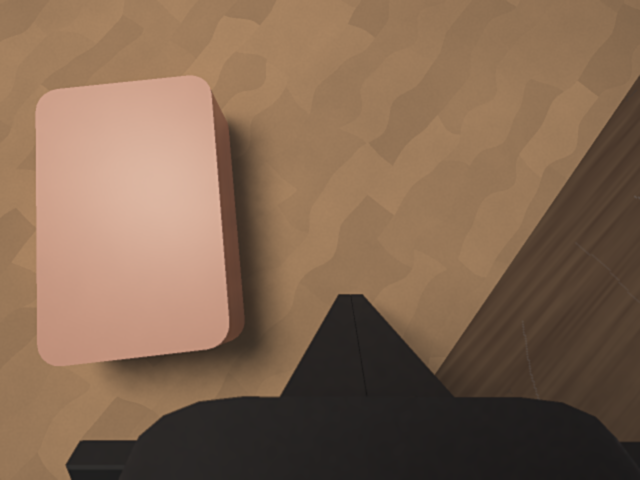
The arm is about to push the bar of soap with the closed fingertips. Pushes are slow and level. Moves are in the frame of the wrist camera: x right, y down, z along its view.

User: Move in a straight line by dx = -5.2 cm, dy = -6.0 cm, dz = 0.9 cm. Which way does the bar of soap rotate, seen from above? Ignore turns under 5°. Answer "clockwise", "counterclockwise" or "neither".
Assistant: counterclockwise
